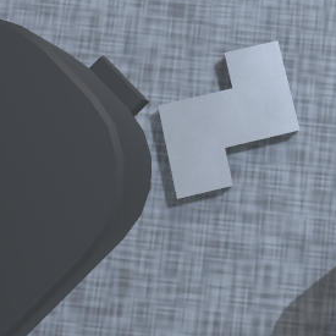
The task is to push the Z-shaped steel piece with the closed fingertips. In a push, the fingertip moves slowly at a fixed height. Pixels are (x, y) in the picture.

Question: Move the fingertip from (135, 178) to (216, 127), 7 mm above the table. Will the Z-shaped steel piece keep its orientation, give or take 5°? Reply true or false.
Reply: true
